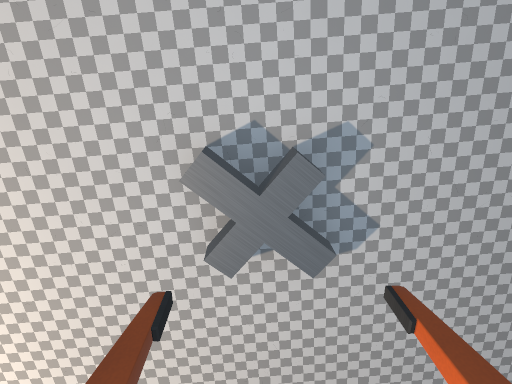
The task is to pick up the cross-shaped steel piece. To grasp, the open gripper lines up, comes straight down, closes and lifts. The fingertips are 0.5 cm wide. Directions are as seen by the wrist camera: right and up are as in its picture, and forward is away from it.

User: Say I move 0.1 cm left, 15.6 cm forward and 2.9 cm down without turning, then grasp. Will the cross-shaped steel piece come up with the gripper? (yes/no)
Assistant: no

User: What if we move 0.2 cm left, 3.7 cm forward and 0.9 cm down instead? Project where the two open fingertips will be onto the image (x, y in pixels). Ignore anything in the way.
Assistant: (189, 288) and (345, 284)

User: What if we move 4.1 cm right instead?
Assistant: (291, 296) and (500, 290)

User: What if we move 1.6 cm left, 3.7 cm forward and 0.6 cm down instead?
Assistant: (161, 280) and (316, 276)

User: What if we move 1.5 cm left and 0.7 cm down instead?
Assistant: (128, 317) and (340, 311)
